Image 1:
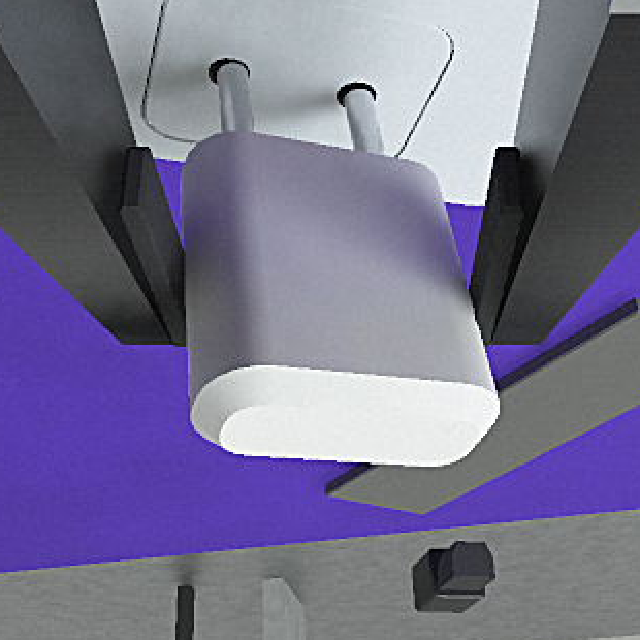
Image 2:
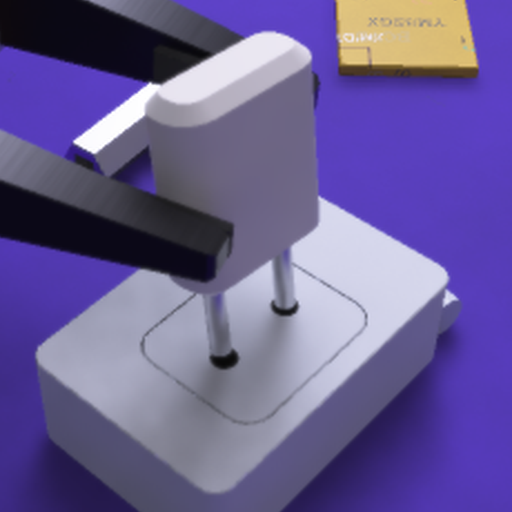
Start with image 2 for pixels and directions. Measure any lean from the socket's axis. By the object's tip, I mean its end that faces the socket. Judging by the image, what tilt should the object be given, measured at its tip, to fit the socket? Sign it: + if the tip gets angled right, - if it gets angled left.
-6°
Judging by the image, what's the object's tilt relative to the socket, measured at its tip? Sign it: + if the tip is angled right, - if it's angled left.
6°
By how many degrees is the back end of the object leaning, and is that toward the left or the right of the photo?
6°, toward the left.
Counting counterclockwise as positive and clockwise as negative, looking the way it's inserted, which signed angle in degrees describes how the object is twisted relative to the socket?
-3°
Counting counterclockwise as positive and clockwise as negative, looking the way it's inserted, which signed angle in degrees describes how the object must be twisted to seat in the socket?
3°
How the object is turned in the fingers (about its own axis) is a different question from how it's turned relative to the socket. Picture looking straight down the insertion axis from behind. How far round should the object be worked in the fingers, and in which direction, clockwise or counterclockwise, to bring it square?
20° counterclockwise
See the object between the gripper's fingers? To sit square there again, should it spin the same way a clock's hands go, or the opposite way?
It should spin the opposite way to a clock's hands, by 20°.
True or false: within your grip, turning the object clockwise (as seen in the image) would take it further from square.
True
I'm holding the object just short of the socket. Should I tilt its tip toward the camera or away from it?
Away from the camera.
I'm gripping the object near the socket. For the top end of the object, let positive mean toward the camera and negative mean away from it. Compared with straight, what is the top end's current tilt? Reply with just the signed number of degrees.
-8
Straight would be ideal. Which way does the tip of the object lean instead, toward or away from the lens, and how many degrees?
Toward the lens, 8°
